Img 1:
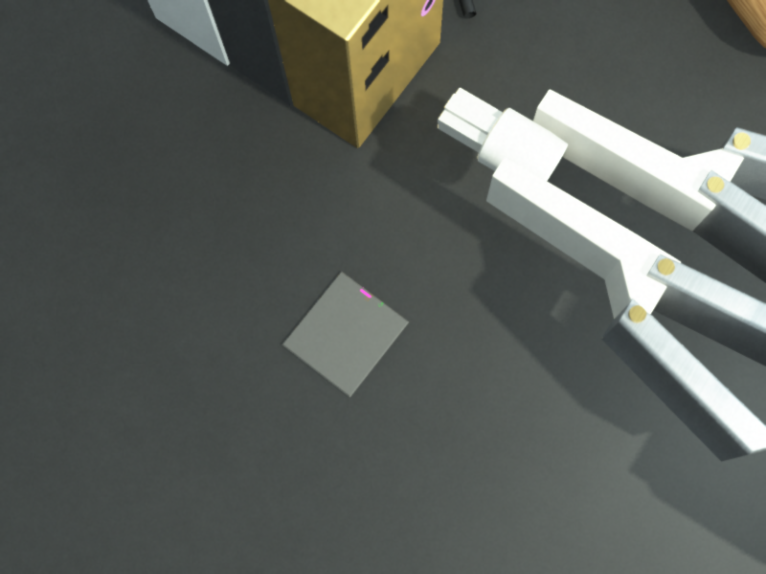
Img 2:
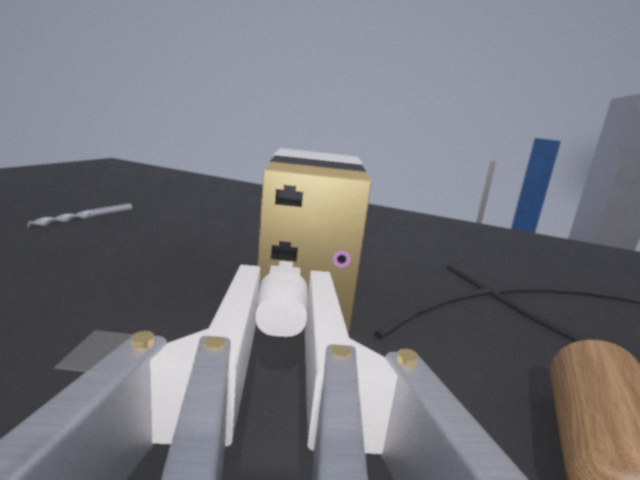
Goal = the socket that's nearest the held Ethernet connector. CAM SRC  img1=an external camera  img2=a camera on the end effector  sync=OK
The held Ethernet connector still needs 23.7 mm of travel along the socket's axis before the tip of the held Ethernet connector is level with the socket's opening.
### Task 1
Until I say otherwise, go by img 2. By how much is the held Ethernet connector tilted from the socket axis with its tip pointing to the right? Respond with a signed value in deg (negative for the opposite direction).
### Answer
-3
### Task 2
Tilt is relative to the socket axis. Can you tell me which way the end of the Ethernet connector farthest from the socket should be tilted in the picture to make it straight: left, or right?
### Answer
Left
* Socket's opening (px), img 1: (377,70)
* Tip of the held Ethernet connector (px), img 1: (448,107)
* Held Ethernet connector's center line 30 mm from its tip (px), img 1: (537,160)
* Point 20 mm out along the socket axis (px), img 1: (433,106)
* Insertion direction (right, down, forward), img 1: [-0.81, -0.56, 0.16]
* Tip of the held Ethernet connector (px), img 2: (285,274)
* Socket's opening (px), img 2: (284,253)
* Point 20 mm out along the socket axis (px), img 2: (280,269)
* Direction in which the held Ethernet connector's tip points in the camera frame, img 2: [-0.05, -0.32, 0.95]
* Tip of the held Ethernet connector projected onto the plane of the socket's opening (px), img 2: (289,254)
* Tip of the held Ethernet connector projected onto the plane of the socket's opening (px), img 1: (381,64)
